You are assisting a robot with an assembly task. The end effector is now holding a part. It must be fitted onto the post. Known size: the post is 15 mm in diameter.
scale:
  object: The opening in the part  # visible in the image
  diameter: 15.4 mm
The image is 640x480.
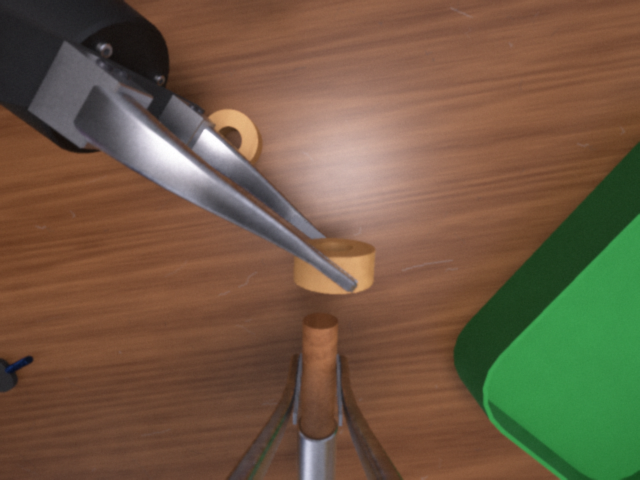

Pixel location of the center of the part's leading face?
(333, 279)

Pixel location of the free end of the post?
(320, 320)

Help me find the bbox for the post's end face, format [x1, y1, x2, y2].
[302, 312, 338, 329]

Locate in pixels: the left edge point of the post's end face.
(302, 319)

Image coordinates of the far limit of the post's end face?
(320, 312)

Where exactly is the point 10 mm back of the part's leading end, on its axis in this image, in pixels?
(334, 256)

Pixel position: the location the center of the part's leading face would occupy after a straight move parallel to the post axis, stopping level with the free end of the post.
(331, 314)

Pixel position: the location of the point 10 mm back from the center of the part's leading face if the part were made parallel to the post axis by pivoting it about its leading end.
(334, 256)

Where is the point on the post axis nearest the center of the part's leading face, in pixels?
(321, 283)

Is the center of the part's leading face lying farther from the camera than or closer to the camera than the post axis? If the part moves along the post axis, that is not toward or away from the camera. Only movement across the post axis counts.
Farther

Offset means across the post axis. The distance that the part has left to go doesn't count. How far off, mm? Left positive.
-4.9 mm

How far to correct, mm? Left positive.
4.9 mm
